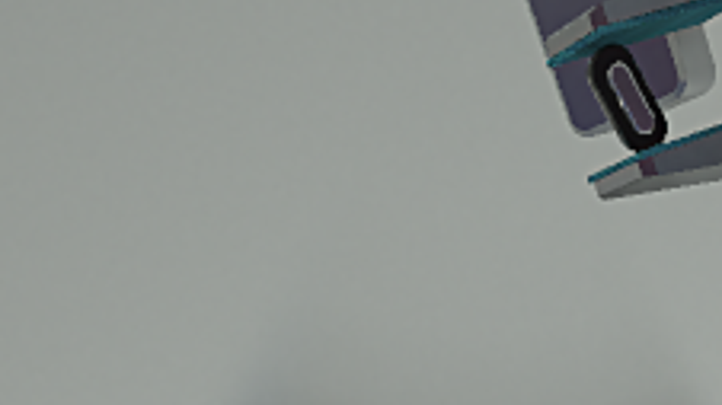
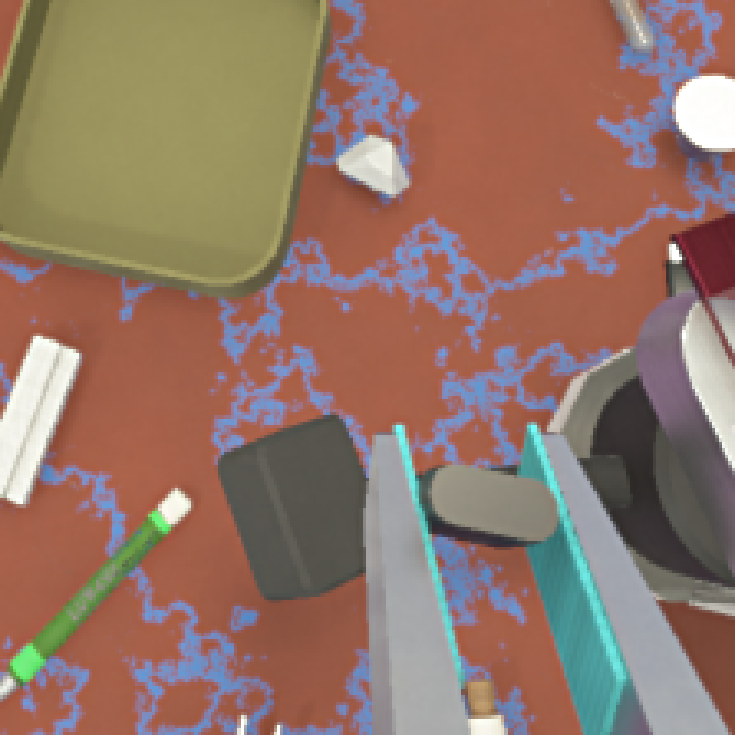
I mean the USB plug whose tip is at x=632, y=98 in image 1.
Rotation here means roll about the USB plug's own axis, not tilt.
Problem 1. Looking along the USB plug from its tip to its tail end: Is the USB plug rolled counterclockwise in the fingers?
Yes
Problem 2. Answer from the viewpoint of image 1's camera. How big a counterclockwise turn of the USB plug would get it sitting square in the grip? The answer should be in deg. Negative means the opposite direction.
-12
